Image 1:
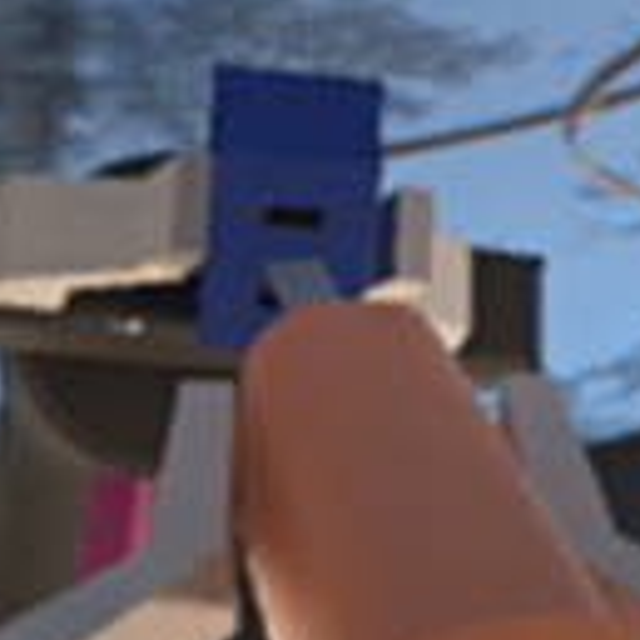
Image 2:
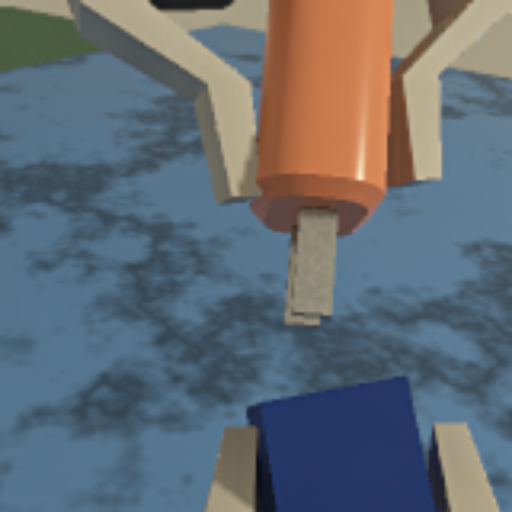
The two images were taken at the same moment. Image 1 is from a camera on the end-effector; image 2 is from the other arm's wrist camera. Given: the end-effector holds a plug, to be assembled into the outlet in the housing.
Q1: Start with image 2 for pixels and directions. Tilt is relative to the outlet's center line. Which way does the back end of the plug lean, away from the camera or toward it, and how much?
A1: Away from the camera, 2.2 degrees.
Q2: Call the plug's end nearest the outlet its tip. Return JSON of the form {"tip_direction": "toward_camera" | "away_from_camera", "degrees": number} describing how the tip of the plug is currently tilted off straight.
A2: {"tip_direction": "toward_camera", "degrees": 2.2}
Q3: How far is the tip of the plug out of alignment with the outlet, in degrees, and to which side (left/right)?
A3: 14.0 degrees, left
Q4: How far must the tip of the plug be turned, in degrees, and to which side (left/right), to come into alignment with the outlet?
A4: 14.0 degrees, right
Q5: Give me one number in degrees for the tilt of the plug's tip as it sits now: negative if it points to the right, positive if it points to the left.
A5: +14.0°
